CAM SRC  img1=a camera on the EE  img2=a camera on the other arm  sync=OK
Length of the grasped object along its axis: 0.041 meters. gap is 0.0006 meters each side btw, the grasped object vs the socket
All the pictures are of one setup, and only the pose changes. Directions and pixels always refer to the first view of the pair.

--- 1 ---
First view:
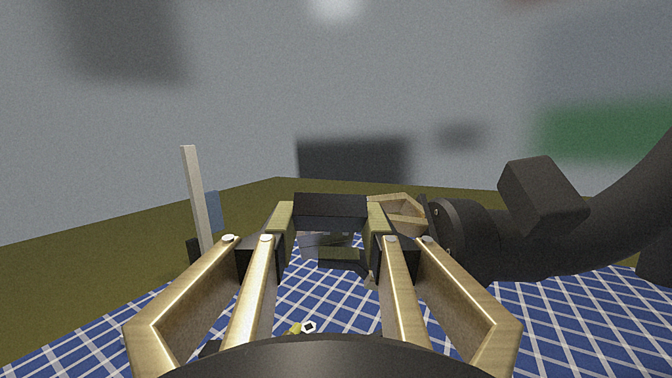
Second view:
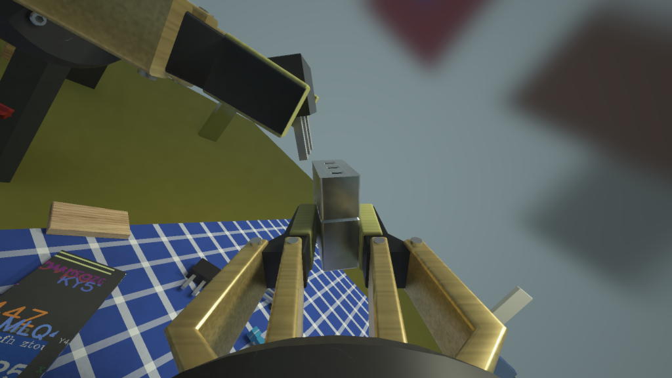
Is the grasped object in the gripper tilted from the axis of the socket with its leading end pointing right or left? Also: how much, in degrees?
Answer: left, 3°
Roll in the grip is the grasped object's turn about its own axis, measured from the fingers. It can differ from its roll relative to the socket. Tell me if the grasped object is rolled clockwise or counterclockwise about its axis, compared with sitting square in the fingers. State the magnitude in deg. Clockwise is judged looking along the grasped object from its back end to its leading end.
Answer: 0°
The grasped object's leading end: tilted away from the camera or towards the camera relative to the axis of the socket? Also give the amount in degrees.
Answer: away, 6°
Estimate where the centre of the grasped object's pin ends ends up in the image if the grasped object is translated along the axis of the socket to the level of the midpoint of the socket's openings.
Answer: [326, 237]

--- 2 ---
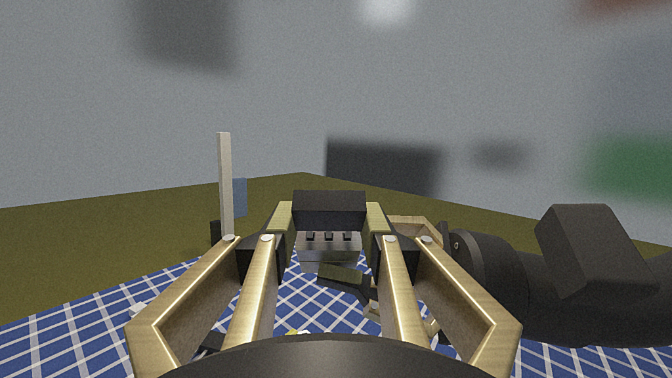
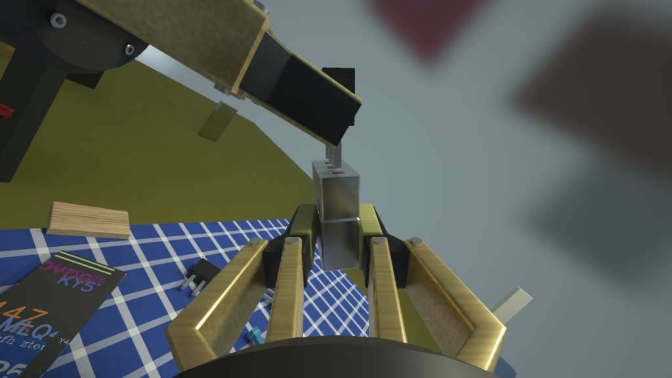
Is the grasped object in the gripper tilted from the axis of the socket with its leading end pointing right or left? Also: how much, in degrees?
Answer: 0°
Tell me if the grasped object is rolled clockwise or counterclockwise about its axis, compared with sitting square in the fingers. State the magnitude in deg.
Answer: 0°
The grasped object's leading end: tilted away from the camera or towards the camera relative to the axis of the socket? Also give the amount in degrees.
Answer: 0°
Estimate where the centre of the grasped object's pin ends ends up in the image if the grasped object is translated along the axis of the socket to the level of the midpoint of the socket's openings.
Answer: [328, 236]

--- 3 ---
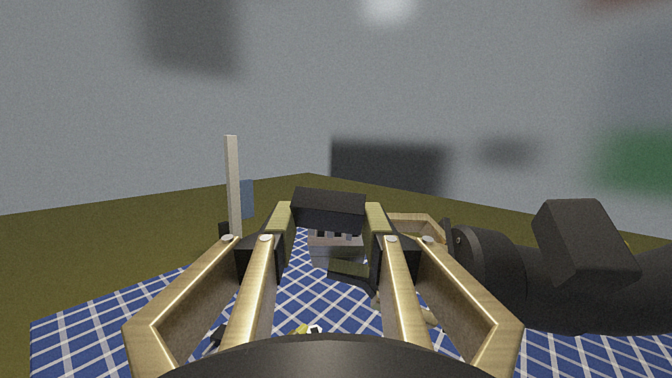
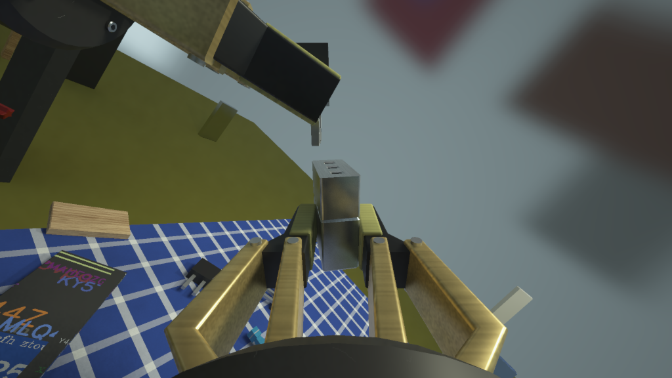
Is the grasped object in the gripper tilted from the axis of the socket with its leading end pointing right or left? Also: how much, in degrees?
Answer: 0°
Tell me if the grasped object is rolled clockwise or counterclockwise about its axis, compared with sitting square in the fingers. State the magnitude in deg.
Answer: clockwise, 9°
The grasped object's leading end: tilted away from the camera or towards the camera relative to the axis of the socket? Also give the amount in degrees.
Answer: 0°
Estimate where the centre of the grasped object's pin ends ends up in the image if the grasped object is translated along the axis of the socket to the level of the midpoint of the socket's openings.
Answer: [330, 243]
